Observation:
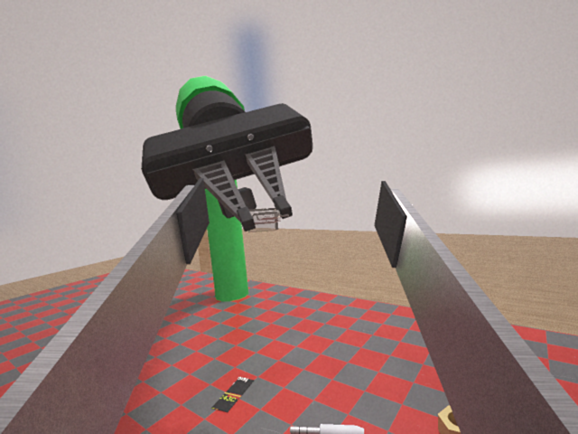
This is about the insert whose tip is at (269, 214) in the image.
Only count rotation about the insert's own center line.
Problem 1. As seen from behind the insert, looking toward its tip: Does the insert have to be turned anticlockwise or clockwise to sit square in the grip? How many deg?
Clockwise, 14.5°
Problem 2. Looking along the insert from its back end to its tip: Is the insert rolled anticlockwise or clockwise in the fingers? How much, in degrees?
Anticlockwise, 14.5°
